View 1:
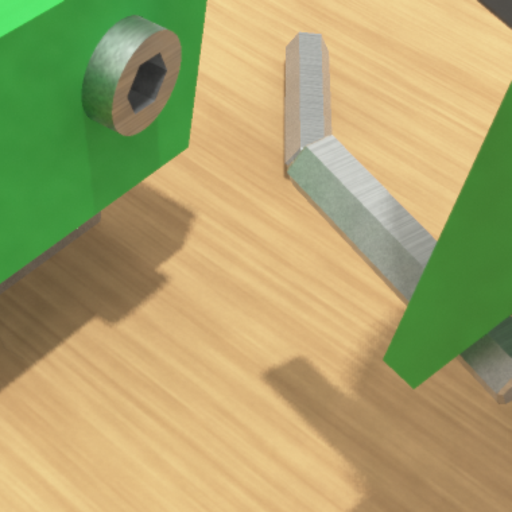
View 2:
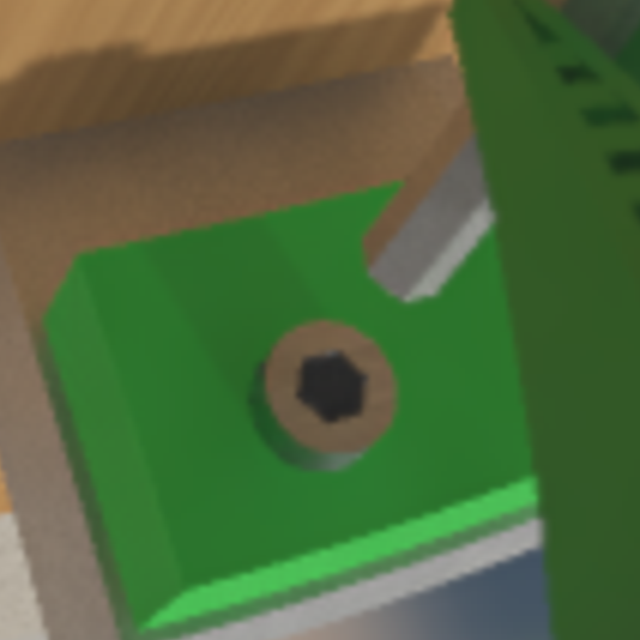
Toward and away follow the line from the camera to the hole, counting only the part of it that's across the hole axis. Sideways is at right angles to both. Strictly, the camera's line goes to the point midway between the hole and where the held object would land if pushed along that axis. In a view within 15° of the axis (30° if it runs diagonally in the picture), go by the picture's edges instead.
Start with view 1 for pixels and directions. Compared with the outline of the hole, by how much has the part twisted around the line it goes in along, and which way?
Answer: Anticlockwise, 4.8°.
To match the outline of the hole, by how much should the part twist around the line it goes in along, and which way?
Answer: Clockwise, 4.8°.
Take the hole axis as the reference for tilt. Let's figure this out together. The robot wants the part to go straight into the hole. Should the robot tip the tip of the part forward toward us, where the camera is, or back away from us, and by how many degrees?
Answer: Forward toward us, 6.3 degrees.
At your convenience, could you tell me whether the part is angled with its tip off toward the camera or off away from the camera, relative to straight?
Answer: Away
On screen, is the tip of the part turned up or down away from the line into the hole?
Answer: up
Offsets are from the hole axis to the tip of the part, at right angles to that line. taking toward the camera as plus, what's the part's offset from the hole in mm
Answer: -3.6 mm
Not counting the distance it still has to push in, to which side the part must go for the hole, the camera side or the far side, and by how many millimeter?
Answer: To the camera side, 3.6 mm.
